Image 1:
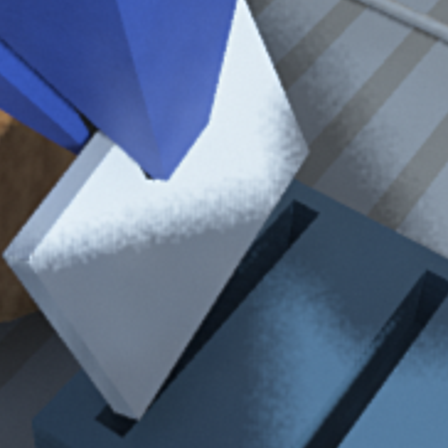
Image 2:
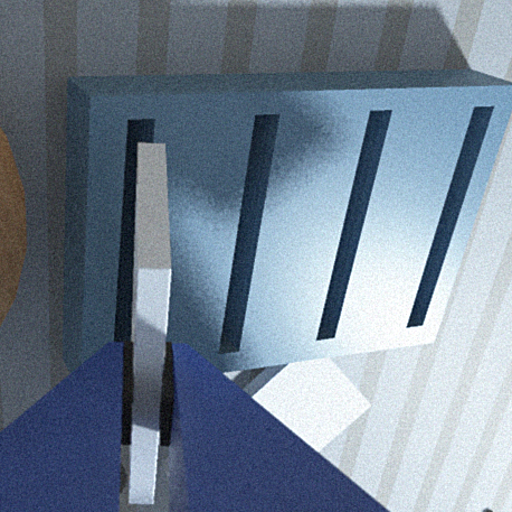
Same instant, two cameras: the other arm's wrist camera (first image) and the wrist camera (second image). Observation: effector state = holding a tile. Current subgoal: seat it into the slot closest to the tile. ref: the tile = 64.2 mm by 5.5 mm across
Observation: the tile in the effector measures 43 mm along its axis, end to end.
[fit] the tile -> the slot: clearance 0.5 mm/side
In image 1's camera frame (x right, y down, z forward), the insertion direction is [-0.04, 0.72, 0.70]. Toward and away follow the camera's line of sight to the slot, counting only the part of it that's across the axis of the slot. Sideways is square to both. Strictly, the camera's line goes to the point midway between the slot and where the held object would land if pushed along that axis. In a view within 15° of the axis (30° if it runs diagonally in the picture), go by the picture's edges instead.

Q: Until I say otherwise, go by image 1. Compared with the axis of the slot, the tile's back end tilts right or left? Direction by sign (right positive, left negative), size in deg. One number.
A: -22
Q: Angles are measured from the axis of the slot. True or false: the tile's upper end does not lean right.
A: true
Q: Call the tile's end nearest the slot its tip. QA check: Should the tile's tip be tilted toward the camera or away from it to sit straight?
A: The tip should be tilted 2° away from the camera.
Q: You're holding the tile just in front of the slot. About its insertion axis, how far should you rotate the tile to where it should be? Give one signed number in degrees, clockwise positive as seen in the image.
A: +4°
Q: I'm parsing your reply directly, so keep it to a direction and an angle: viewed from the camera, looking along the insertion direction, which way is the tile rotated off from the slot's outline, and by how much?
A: counterclockwise 4°
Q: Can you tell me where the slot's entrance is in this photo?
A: [216, 307]
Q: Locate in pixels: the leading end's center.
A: [219, 273]
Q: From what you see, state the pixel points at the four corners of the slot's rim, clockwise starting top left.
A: [293, 199], [320, 213], [123, 438], [93, 419]
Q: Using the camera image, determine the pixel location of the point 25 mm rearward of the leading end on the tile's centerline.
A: [169, 182]
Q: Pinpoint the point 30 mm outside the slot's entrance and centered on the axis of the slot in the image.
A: [221, 201]
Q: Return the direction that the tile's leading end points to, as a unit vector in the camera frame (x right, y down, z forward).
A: [0.33, 0.70, 0.63]
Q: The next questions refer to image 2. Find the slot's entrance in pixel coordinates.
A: [131, 255]
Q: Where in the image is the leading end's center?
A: [145, 271]
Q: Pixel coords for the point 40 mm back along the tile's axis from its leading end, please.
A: [146, 393]
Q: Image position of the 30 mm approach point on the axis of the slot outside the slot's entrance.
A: [178, 314]
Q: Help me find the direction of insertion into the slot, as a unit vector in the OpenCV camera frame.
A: [-0.32, -0.54, 0.78]
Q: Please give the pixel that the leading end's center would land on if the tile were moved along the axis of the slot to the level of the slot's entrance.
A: [131, 253]
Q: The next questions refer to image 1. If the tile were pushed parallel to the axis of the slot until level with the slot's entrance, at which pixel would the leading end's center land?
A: [217, 306]
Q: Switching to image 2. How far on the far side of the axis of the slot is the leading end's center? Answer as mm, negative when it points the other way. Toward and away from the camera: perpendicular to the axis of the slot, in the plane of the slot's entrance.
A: 0
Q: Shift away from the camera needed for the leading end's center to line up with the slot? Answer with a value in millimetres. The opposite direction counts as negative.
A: 0
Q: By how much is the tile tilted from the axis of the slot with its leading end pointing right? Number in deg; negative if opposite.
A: 22
